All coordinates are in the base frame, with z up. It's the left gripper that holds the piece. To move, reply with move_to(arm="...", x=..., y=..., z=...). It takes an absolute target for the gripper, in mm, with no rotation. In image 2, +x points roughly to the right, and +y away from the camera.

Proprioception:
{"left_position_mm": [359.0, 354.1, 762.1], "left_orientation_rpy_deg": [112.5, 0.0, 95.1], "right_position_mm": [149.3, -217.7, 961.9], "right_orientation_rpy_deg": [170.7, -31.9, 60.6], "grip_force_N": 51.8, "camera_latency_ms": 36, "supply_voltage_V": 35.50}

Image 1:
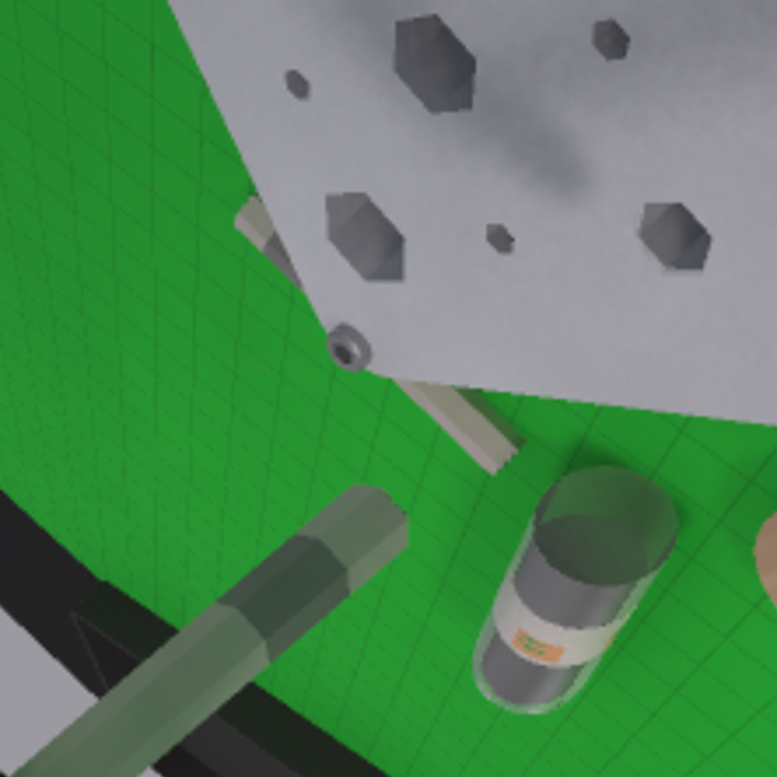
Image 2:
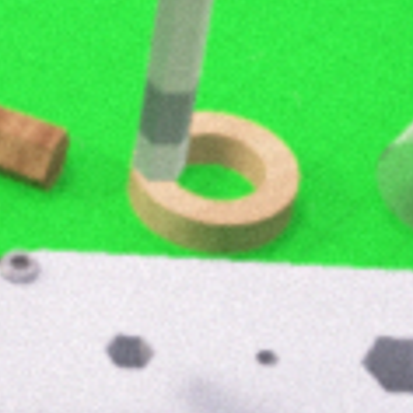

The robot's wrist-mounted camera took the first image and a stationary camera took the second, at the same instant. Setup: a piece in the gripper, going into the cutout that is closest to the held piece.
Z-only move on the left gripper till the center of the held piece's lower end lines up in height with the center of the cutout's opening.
move_to(arm="left", x=359.0, y=354.1, z=723.5)
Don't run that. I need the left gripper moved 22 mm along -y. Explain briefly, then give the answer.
Now at [359.0, 354.1, 762.1]
Move by [0.0, -22.0, 0.0]
x: 359.0 + 0.0 = 359.0
y: 354.1 - 22.0 = 332.1
z: 762.1 + 0.0 = 762.1
Final answer: move_to(arm="left", x=359.0, y=332.1, z=762.1)
